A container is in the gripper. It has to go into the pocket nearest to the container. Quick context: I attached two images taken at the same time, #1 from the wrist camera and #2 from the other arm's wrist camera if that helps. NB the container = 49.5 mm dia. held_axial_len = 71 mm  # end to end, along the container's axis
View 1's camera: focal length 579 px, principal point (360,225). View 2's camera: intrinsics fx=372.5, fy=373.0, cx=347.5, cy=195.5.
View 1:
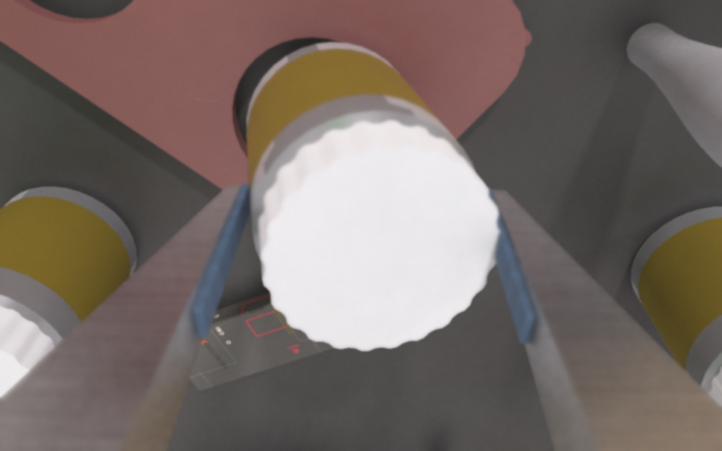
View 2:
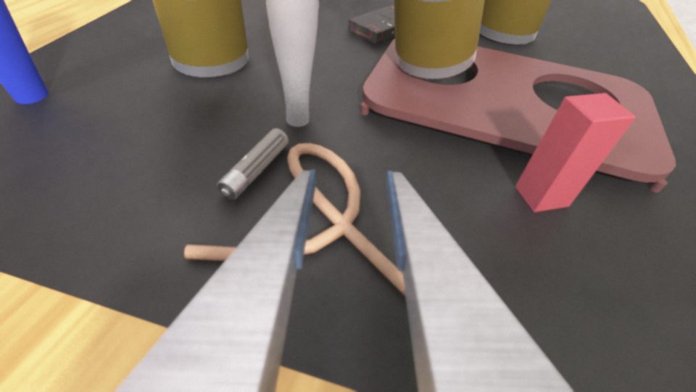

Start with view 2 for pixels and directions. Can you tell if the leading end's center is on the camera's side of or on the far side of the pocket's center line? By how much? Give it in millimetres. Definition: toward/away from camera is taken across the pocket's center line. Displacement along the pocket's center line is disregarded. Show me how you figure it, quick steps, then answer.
View 2: leading end at (434,57), pocket at (438,64)
View 1: leading end at (331,125), pocket at (315,122)
Let g be the gap along the axis, d the offset away from view 2's camera, and s the offset to the right in view 2
s ≈ -3.5 mm
In view 2 it looks 3.4 mm out along the axis: 0.9 g + 0.44 d = 3.4
In view 1 it looks 0.1 mm out along the axis: 0.39 g + 0.85 d - 0.34 s = 0.1
Solving: g = 5.7 mm, d = -3.9 mm
=> camera's side, 3.9 mm

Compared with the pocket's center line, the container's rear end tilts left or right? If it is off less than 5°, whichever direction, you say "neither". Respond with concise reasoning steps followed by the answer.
Leading end at (434,57)
30 mm back along its center line: (437,10)
If it were straight, that would be at (446,8)
The difference has a component of 7.9 px left
At about 1.76 px/mm, that's 7.9 / 1.76 = 4.5 mm
Its rear end leans asin(4.5 / 30) = 9° that way, so its leading end points right
=> left

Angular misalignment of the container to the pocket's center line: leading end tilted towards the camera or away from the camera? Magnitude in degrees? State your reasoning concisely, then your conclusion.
Leading end at (434,57)
30 mm back along its center line: (437,10)
If it were straight, that would be at (446,8)
The difference has a component of 2.8 px towards the camera
At about 0.65 px/mm, that's 2.8 / 0.65 = 4.3 mm
Its rear end leans asin(4.3 / 30) = 8° that way, so its leading end points away from the camera
=> away, 8°

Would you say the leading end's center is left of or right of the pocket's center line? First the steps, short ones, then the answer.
Leading end at (434,57), pocket at (438,64)
Gap along the axis ≈ 5.8 mm
Pushed straight in, it lands at (432,65)
Its miss has a component of 5.4 px left
Scale that way ≈ 1.55 px/mm
Offset = 5.4 / 1.55 = 3.5 mm
=> left
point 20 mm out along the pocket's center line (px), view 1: (309,150)
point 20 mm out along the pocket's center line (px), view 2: (446,33)
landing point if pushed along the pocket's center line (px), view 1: (332,118)
